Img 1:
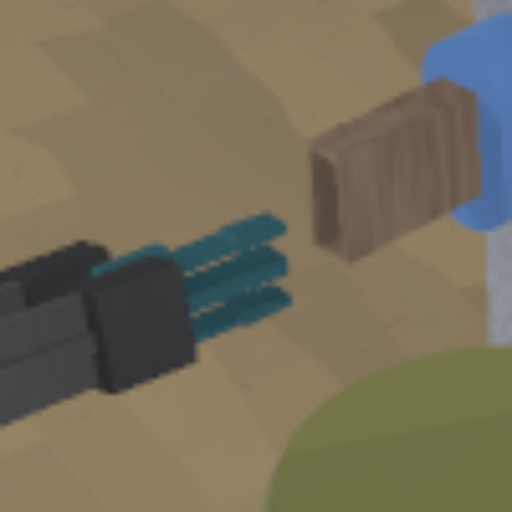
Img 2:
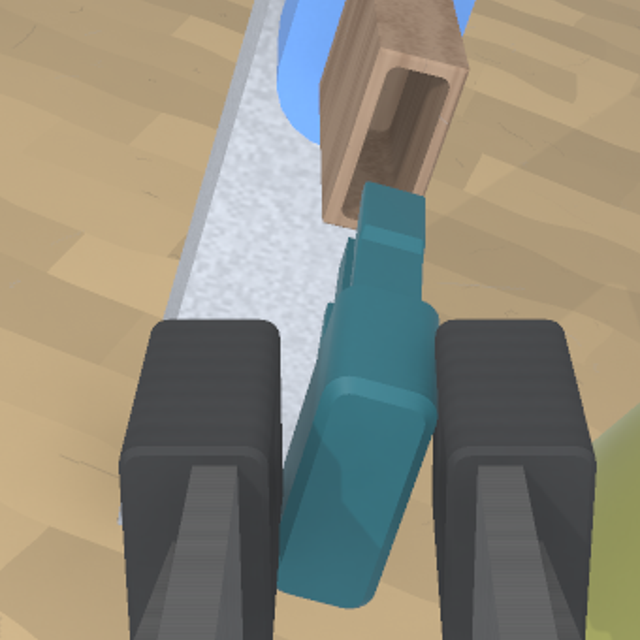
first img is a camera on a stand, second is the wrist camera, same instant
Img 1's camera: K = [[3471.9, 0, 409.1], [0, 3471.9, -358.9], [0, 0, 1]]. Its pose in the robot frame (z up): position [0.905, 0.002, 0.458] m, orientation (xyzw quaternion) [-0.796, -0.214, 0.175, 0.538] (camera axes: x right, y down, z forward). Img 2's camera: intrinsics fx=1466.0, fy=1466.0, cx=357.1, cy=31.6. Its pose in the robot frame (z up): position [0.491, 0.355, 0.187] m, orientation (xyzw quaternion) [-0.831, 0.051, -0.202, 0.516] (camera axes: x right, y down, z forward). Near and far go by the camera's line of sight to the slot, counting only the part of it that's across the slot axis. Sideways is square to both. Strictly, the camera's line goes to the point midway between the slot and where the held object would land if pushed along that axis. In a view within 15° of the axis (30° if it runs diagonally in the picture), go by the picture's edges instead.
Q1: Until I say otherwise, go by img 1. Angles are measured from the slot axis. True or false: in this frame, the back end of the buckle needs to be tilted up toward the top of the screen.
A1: False
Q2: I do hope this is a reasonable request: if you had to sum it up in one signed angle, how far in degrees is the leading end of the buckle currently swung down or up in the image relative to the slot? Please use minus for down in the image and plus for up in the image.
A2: -4°
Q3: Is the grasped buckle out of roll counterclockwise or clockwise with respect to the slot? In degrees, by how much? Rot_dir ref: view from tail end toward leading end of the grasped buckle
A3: 1° counterclockwise
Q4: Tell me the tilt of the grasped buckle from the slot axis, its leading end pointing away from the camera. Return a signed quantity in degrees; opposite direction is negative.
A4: -5
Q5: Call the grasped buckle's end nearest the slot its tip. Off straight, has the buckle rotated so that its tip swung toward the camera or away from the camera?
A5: Toward the camera
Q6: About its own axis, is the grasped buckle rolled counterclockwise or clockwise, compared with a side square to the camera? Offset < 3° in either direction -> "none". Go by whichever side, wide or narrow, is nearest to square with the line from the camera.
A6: clockwise
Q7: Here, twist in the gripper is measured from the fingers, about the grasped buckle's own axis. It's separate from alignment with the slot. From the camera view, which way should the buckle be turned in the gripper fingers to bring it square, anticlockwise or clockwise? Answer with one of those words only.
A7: anticlockwise
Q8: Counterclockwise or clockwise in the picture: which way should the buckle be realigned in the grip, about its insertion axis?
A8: counterclockwise
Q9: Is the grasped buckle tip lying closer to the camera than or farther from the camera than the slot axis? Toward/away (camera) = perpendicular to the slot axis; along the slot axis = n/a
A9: farther
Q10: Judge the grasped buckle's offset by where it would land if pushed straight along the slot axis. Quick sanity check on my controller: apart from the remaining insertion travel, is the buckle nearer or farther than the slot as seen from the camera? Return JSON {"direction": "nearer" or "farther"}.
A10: {"direction": "farther"}
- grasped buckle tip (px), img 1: (279, 258)
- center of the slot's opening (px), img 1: (325, 203)
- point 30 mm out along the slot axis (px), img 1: (207, 262)
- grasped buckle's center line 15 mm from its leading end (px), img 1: (215, 284)
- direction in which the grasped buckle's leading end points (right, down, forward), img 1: [0.81, -0.24, 0.54]
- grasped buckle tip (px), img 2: (374, 257)
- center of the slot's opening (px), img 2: (394, 149)
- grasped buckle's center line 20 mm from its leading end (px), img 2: (362, 365)
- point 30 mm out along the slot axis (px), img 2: (413, 301)
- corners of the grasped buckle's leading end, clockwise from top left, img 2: (365, 180), (426, 197), (381, 331), (323, 316)
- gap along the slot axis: 11.8 mm
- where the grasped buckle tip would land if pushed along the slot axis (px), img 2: (369, 201)
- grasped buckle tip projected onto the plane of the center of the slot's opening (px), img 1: (325, 235)
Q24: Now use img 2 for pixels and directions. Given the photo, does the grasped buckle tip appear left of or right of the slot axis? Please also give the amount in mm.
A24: 3.5 mm left
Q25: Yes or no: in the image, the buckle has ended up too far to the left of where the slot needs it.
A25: Yes
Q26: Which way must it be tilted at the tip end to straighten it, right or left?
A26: left
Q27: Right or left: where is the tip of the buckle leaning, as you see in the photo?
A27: right
